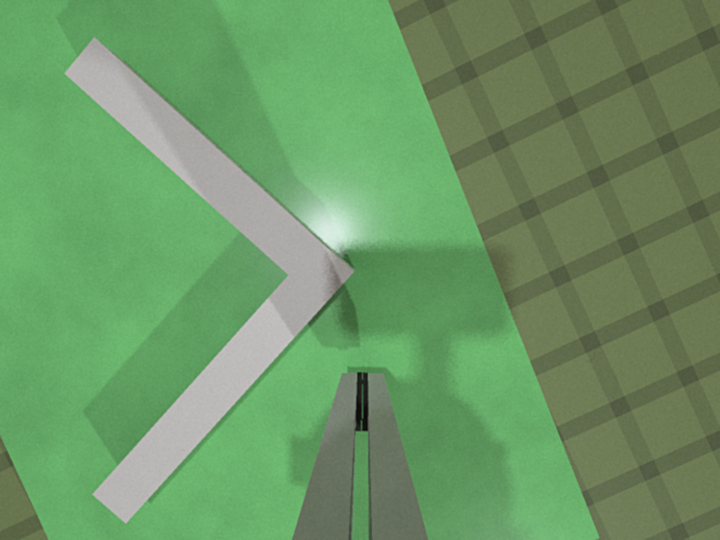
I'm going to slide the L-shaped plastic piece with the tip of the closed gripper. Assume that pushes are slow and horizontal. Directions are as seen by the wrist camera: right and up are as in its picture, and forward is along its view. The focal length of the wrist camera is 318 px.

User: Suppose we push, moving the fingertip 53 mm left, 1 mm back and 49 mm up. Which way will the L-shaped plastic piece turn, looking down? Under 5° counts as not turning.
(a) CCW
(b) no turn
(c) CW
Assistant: a

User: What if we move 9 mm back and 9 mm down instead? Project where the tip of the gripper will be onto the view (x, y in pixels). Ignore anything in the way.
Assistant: [362, 412]

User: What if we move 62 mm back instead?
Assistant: [364, 467]

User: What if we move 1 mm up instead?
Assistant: [362, 383]

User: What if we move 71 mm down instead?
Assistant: [362, 537]
